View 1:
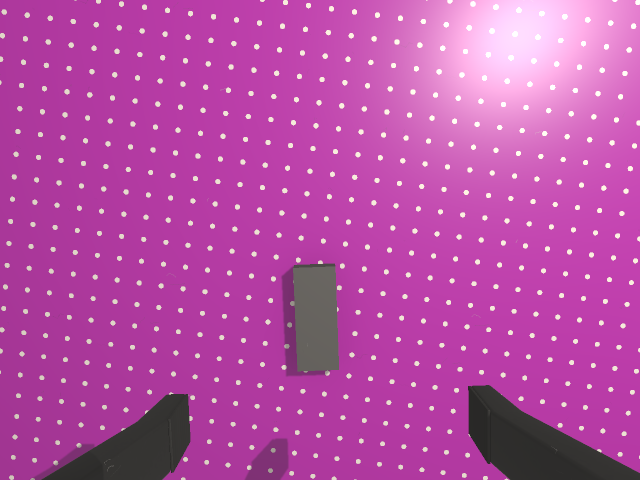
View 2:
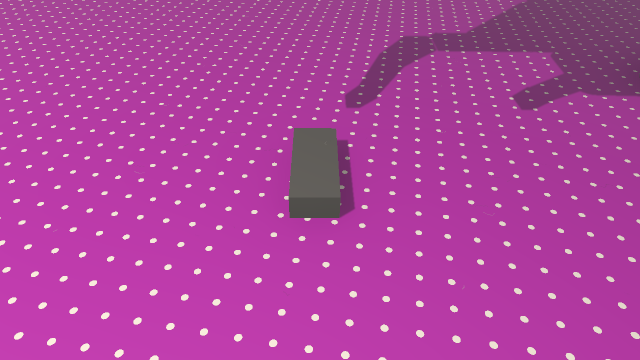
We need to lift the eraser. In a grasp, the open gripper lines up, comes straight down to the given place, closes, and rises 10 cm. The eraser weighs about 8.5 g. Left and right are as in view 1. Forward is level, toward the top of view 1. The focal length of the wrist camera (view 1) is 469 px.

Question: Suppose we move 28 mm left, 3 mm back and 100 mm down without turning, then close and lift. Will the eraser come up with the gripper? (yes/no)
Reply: yes

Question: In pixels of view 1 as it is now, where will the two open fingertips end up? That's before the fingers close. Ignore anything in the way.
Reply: (190, 328) and (344, 323)

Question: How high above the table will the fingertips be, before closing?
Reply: 7 mm

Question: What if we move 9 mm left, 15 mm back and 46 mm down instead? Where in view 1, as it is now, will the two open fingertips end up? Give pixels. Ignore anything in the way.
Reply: (201, 398) and (403, 392)

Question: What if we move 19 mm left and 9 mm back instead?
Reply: (118, 448) and (395, 440)

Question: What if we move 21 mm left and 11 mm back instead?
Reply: (110, 458) and (386, 450)

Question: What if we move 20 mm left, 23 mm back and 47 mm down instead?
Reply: (173, 419) and (372, 413)

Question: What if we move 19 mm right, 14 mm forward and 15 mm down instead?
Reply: (267, 349) and (519, 341)

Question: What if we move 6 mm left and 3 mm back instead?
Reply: (168, 429) and (446, 421)
